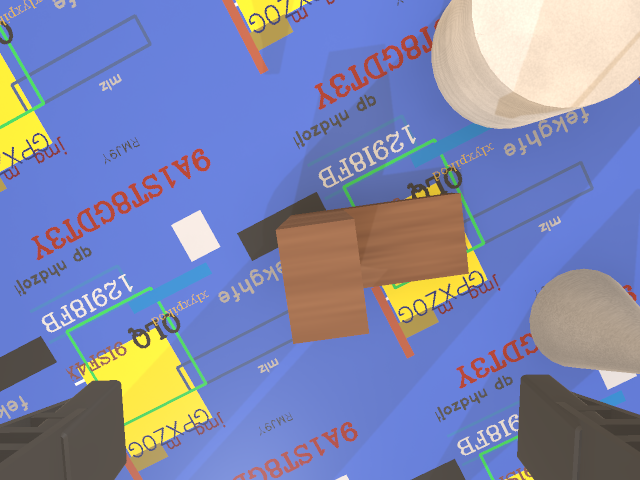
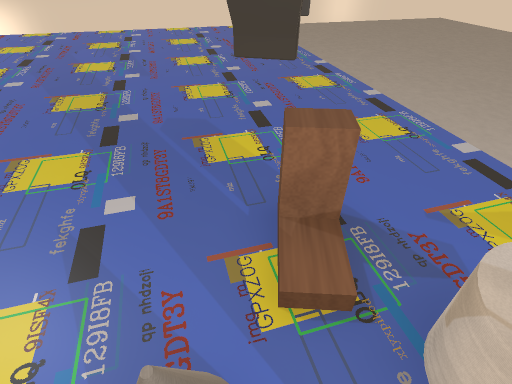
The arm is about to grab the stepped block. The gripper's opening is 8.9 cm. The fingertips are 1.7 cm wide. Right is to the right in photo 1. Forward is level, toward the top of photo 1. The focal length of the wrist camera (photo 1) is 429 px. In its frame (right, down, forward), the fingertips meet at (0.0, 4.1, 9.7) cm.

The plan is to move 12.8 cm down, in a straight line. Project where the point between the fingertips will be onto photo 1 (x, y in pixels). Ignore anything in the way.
(319, 288)

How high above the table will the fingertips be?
-1.4 cm

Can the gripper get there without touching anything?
No.
